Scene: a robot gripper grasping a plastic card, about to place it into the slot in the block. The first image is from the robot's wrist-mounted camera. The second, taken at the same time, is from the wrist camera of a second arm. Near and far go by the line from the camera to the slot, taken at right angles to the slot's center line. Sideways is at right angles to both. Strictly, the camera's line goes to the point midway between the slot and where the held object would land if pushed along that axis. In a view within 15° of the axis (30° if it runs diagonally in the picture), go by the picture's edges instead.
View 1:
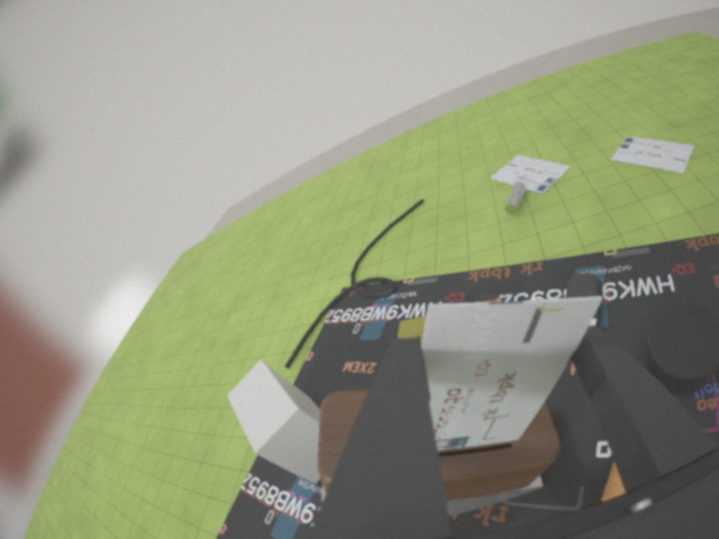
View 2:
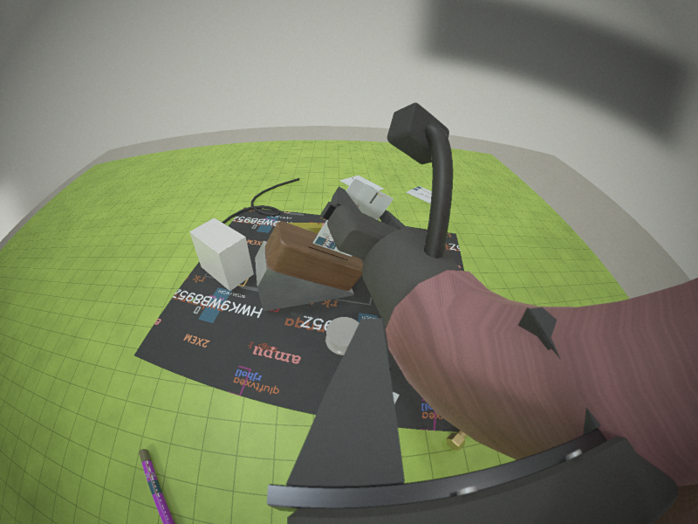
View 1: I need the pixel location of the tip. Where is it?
(462, 446)

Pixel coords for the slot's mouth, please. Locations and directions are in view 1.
(457, 452)

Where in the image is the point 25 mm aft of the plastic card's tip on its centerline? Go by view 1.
(476, 418)

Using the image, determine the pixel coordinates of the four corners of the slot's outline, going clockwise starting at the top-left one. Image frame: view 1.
(396, 455), (512, 442), (513, 447), (396, 459)

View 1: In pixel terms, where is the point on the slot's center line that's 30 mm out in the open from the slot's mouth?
(472, 420)

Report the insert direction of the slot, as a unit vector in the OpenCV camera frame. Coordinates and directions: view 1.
[0.00, 0.81, 0.59]

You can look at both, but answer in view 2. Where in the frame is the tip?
(332, 249)

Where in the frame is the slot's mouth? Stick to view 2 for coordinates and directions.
(329, 253)

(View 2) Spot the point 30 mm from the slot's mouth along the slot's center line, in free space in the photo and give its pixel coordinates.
(342, 233)

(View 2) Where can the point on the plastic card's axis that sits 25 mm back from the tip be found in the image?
(344, 233)

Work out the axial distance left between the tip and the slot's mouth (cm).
0.62 cm

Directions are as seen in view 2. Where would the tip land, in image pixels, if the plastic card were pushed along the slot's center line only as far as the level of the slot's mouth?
(329, 253)

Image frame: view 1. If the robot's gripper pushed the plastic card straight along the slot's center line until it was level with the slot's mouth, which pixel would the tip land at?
(459, 452)
